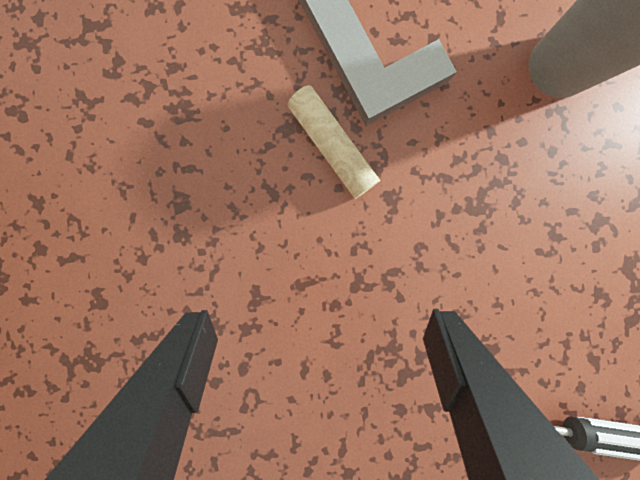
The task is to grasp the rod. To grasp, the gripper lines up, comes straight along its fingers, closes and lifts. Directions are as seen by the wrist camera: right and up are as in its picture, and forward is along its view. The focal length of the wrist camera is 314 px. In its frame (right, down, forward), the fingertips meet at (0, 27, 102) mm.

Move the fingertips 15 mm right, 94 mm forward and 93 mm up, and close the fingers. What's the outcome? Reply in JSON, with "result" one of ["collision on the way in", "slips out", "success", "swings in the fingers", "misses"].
{"result": "slips out"}

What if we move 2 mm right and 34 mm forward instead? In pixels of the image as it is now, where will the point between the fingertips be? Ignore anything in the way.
(323, 303)

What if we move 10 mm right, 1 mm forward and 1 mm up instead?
(350, 320)

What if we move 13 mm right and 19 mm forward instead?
(354, 310)

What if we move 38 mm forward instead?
(320, 301)

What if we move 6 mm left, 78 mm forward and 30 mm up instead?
(309, 234)

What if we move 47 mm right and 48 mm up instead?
(465, 176)

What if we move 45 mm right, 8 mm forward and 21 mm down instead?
(450, 379)

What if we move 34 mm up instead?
(320, 219)
